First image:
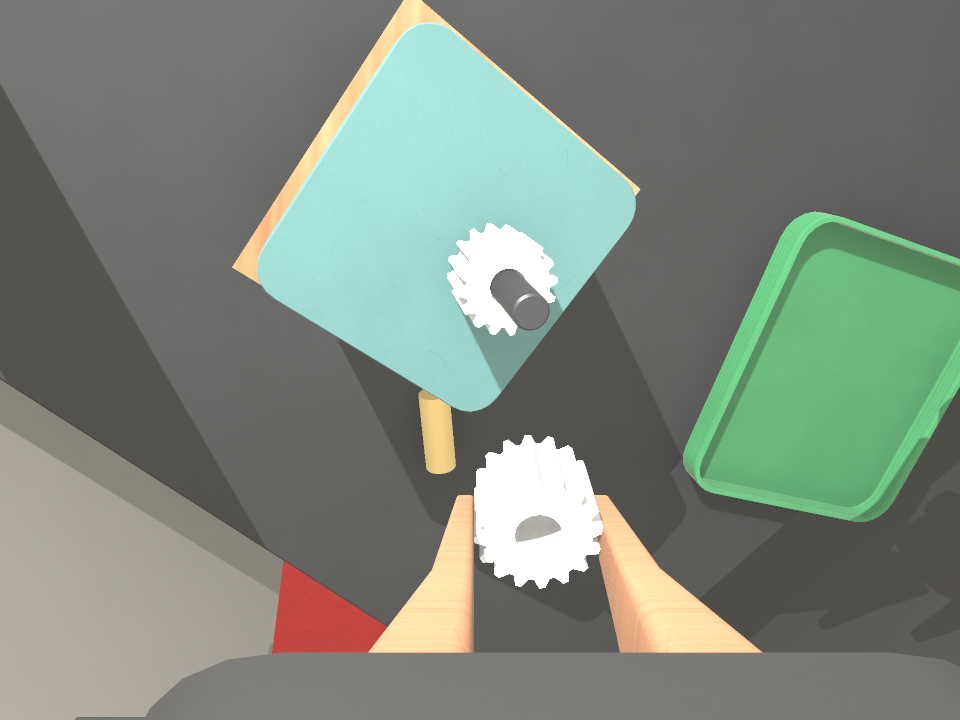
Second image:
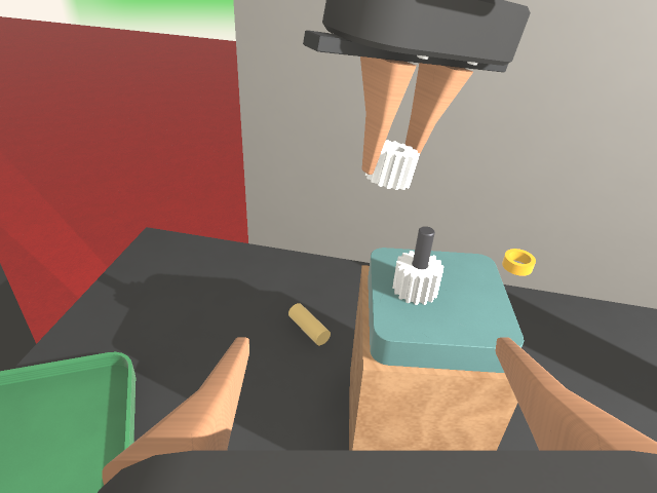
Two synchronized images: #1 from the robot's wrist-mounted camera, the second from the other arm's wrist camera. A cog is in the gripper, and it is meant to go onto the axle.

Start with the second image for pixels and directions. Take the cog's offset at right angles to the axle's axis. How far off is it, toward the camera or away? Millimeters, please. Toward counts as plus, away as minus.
-25.9 mm

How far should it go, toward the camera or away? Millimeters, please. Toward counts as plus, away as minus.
+25.9 mm

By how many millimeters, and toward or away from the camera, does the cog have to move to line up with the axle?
25.9 mm toward the camera.

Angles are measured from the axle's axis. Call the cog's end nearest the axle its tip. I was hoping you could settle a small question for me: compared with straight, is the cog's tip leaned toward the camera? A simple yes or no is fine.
Yes

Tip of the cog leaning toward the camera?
Yes

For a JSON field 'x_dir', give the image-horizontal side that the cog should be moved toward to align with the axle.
right

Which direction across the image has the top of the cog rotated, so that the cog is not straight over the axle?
Right

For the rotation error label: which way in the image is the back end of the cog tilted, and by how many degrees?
Right, 8°
